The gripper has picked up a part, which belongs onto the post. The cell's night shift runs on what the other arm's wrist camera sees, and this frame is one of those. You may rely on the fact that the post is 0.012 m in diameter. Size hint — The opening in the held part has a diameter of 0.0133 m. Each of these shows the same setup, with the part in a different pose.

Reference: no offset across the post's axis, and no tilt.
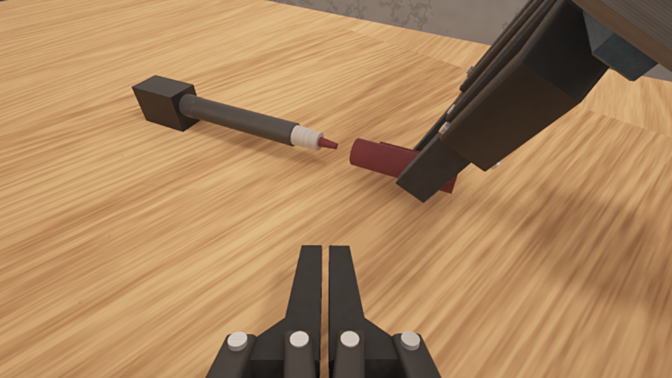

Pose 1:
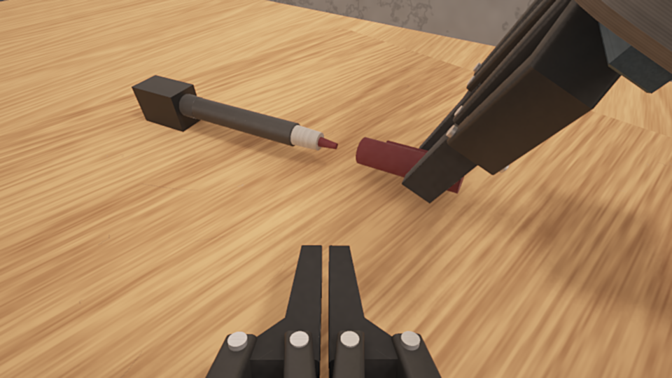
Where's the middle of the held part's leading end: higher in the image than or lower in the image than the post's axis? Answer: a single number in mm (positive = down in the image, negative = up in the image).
-1.6

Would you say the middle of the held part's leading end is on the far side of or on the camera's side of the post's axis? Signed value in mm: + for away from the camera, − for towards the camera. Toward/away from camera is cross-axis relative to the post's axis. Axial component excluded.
+2.5

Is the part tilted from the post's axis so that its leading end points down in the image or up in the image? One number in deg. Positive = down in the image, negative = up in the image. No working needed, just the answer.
-1

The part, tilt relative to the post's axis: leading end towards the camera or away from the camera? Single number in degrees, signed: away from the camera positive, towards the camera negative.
+4

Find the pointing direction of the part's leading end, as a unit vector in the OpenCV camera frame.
[-0.87, -0.30, 0.39]

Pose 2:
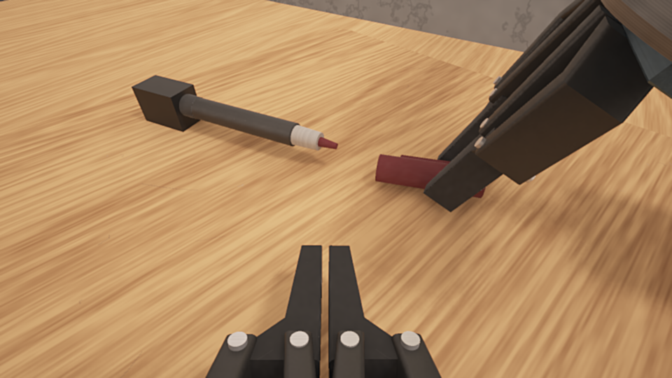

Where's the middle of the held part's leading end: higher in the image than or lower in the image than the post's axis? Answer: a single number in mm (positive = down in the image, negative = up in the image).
+5.3

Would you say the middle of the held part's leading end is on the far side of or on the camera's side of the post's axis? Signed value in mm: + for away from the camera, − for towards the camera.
+4.1

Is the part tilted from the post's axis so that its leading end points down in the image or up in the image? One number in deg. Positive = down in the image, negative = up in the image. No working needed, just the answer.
+7

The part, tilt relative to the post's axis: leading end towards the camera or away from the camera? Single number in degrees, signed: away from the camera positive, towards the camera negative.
-8

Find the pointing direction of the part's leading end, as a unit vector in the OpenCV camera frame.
[-0.97, -0.16, 0.20]
